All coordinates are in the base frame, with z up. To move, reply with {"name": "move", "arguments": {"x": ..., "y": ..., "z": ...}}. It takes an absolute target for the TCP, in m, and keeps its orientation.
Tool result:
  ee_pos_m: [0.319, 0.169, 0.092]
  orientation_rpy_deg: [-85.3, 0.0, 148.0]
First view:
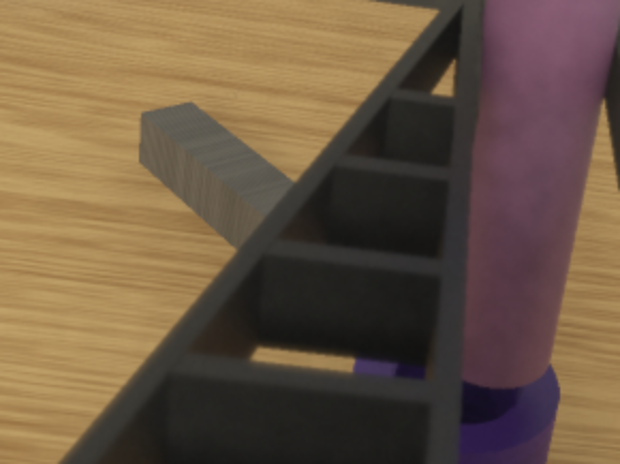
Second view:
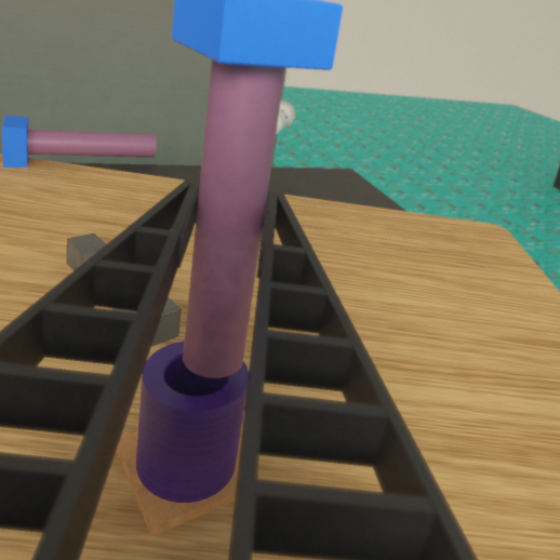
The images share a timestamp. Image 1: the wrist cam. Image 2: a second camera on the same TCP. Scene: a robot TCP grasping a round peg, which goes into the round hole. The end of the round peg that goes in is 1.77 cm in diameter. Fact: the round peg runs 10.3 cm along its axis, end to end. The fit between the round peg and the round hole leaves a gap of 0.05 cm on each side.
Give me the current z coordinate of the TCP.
0.092 m
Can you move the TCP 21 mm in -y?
{"name": "move", "arguments": {"x": 0.319, "y": 0.148, "z": 0.092}}
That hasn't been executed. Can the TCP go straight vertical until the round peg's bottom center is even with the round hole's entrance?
{"name": "move", "arguments": {"x": 0.319, "y": 0.169, "z": 0.086}}
